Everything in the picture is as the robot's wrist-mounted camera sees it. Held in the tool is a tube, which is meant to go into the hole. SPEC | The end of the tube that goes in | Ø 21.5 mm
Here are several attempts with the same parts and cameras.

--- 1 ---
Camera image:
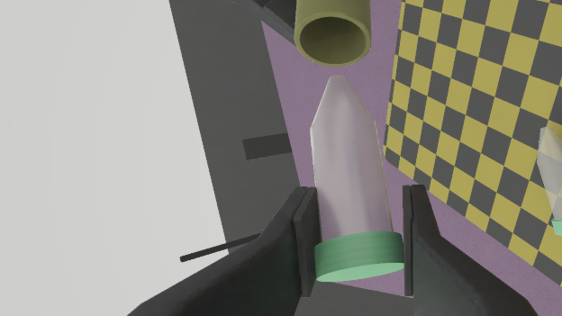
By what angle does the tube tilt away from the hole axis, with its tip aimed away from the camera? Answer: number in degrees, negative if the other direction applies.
-5

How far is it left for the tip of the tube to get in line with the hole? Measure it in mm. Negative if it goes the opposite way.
+1.4

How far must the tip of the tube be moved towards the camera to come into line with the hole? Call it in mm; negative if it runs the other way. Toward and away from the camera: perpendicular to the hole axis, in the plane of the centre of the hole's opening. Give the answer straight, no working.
+7.1
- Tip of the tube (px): [336, 79]
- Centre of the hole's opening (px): [333, 42]

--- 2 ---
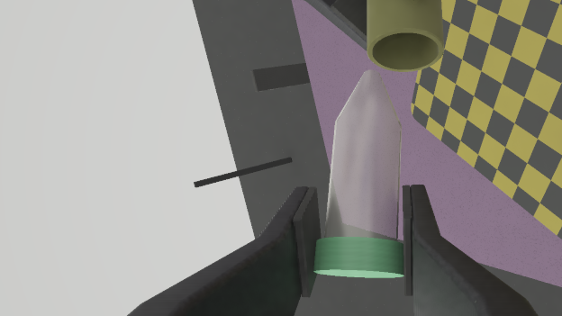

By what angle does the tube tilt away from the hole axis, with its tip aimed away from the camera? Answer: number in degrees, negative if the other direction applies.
+1

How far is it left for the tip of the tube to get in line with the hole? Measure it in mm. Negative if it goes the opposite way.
-11.4

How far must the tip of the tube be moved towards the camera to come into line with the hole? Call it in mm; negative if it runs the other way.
+3.4
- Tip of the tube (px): [371, 74]
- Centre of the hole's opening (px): [405, 52]

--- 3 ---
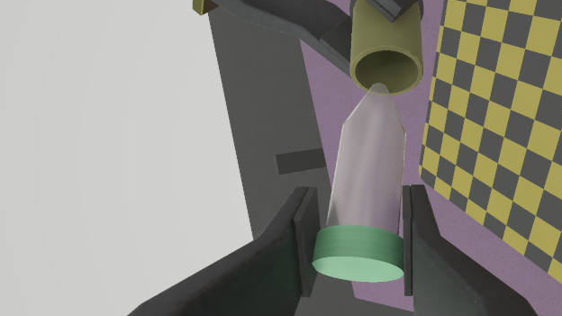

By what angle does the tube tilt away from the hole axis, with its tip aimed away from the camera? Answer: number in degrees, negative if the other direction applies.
-1

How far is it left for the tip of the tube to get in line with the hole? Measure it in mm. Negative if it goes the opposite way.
-2.6

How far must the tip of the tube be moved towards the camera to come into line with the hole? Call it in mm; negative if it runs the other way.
+4.2
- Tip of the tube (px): [379, 87]
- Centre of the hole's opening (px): [386, 73]

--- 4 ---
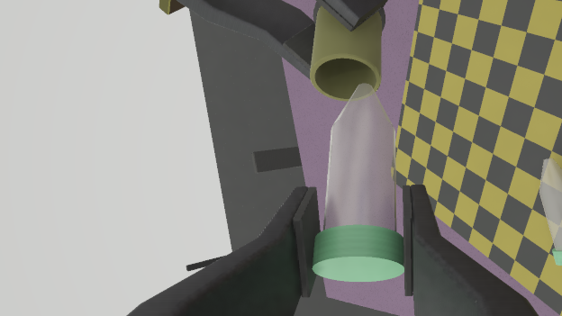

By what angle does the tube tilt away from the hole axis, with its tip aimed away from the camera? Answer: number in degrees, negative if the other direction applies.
0

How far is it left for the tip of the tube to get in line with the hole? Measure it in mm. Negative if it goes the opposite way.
+7.0

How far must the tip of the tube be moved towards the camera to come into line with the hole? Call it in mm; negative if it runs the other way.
-1.6
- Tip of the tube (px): [364, 88]
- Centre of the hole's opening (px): [345, 79]

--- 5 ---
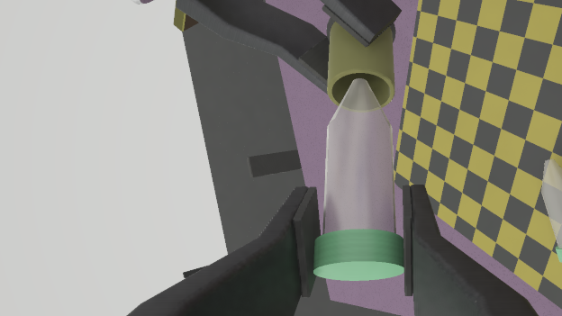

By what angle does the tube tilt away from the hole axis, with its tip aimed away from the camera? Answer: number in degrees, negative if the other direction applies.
-4

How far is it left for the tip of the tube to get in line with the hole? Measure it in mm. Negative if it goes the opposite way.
-0.5

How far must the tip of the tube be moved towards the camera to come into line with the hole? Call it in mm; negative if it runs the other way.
-12.1
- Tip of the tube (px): [359, 83]
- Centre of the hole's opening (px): [361, 92]

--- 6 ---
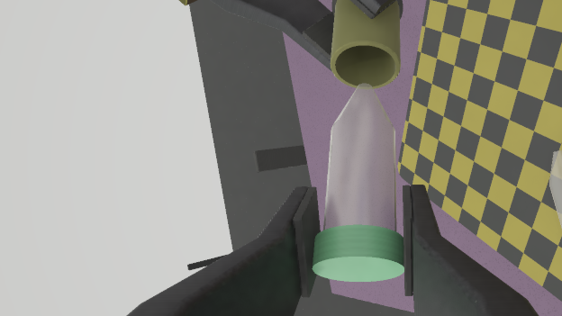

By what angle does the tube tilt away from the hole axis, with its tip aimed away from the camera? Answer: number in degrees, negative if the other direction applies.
0

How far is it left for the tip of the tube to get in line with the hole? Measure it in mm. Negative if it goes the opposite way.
0.0

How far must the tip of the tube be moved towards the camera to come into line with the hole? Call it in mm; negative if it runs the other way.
0.0
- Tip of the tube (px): [364, 88]
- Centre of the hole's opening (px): [365, 67]
